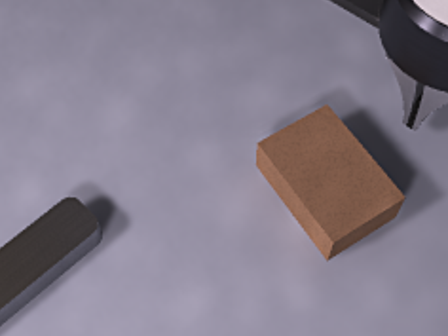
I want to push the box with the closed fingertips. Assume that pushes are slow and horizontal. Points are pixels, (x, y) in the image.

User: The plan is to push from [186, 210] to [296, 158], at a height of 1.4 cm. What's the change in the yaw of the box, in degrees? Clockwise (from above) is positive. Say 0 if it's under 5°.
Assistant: 29
